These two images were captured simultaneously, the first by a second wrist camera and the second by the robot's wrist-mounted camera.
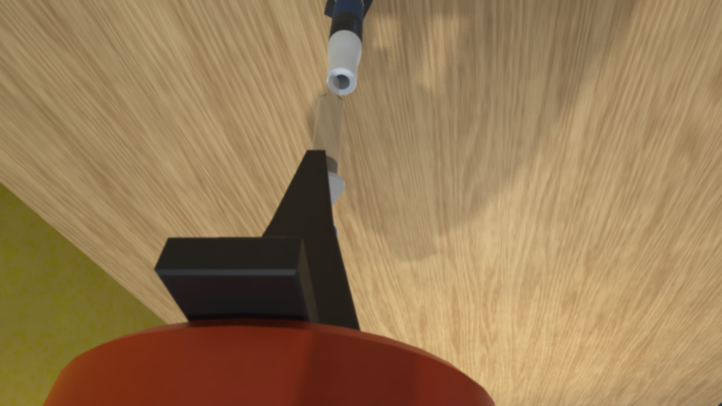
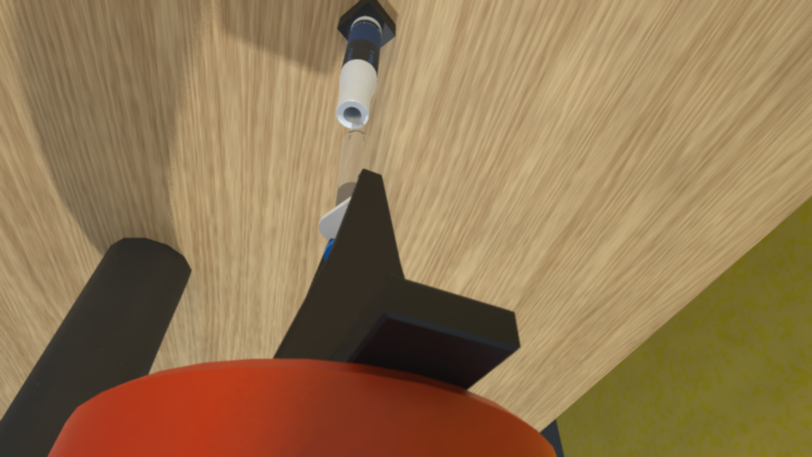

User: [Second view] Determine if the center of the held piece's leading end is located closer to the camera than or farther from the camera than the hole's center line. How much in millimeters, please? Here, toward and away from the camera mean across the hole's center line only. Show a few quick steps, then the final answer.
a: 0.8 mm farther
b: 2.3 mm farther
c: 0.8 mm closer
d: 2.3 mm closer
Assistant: The second view: tip at [358, 123], hole at [352, 115]
The first view: tip at [333, 80], hole at [341, 82]
Let g be the gap along the axis, d the offset away from the second view's camera, and s the offset to the right in the second view
s ≈ 2.6 mm
In the second view it looks 2.7 mm out along the axis: 0.52 g + 0.85 d - 0.01 s = 2.7
In the first view it looks -0.2 mm out along the axis: 0.51 g - 0.8 d + 0.31 s = -0.2
Solving: g = 1.6 mm, d = 2.3 mm
Final answer: b
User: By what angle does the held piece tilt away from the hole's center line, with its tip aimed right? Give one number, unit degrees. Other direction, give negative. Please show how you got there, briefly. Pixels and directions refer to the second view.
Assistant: Tip at [358, 123]
30 mm back along its center line: [354, 166]
If it were straight, that would be at [350, 172]
The difference has a component of 2.7 px right
At about 3.05 px/mm, that's 2.7 / 3.05 = 0.9 mm
Its back end leans asin(0.9 / 30) = 2° that way, so its tip points left
Final answer: -2
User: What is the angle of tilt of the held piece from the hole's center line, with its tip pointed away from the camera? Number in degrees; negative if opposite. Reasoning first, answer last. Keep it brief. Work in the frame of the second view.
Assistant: If it were straight, the held piece would be seen about 32° from end-on
It's seen about 27° from end-on
Its back end leans 32 - 27 = 5° closer to the camera, so its tip points farther from the camera
Final answer: 5
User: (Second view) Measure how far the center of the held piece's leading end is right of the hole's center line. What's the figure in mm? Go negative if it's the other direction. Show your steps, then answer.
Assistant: Tip at [358, 123], hole at [352, 115]
Gap along the axis ≈ 1.6 mm
Pushed straight in, it lands at [358, 121]
Its miss has a component of 7.0 px right
Scale that way ≈ 2.67 px/mm
Offset = 7.0 / 2.67 = 2.6 mm
Final answer: 2.6
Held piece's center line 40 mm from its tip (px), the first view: [325, 151]
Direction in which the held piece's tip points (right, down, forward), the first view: [0.03, -0.80, 0.61]
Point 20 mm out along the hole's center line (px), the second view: [347, 145]
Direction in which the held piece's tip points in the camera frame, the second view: [-0.04, -0.64, 0.76]
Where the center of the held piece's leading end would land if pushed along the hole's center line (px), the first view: [333, 78]
